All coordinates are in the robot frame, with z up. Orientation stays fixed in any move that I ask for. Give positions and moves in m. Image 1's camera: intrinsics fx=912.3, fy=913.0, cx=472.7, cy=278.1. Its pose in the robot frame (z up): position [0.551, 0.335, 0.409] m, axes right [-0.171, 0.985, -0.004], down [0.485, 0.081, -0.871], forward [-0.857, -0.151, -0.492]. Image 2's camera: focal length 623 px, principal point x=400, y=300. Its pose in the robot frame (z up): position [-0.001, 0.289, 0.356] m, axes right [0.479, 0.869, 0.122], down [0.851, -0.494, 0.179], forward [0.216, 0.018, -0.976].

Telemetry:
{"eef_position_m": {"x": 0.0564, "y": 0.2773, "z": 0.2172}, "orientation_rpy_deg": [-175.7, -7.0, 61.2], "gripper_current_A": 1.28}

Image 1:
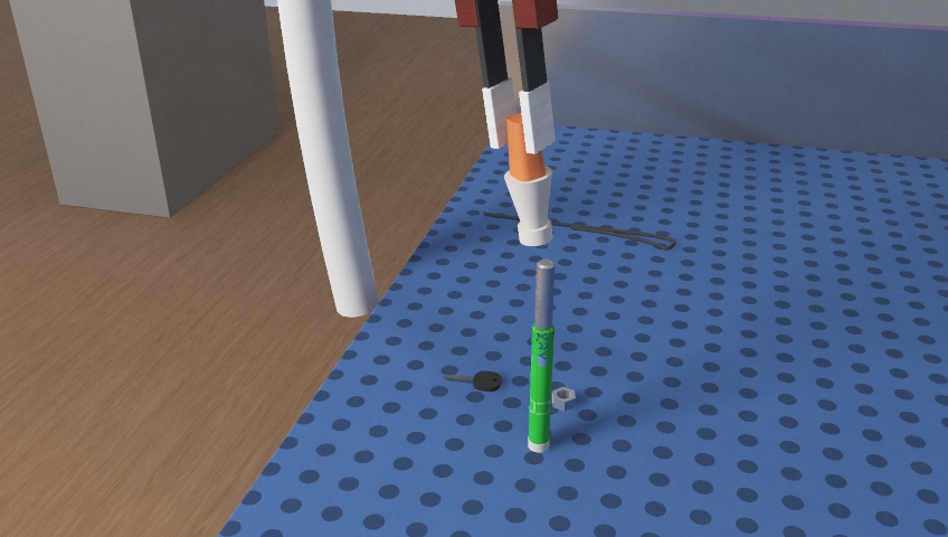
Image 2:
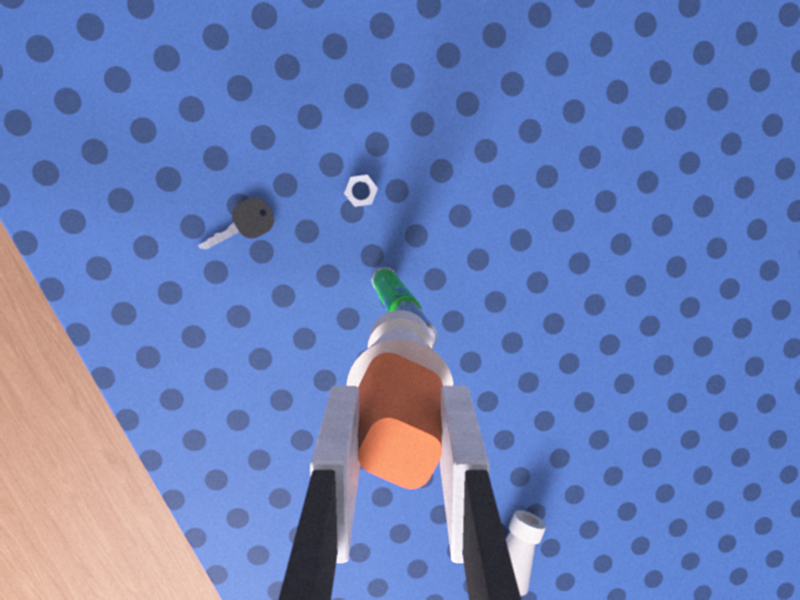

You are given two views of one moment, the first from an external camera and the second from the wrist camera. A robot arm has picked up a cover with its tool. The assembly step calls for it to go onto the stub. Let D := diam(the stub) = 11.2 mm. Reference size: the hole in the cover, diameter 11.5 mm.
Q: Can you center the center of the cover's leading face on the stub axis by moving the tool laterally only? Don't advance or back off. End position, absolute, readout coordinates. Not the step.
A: {"x": 0.0636, "y": 0.2844, "z": 0.2172}
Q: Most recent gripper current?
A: 1.28 A
